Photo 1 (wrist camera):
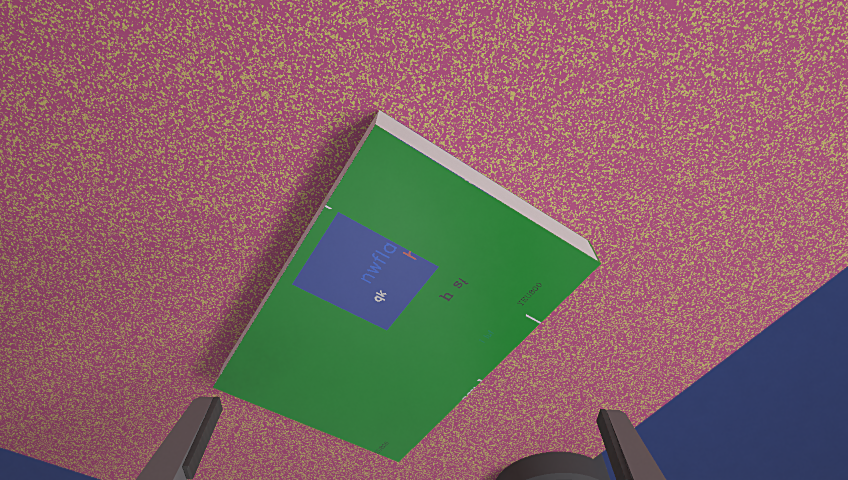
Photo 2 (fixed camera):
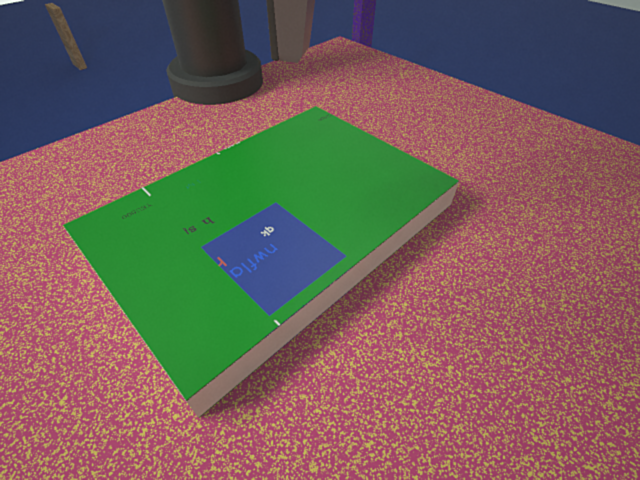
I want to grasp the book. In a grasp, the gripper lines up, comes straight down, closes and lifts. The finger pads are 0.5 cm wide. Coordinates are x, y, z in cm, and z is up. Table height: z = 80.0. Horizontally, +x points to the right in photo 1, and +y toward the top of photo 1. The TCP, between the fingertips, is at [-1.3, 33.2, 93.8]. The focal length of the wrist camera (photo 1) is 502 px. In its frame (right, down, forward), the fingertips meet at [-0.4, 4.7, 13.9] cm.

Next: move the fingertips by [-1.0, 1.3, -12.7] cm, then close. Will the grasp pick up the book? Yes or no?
No

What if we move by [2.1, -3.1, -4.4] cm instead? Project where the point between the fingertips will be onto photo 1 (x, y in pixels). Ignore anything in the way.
[471, 368]

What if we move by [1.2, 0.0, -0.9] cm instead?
[451, 382]
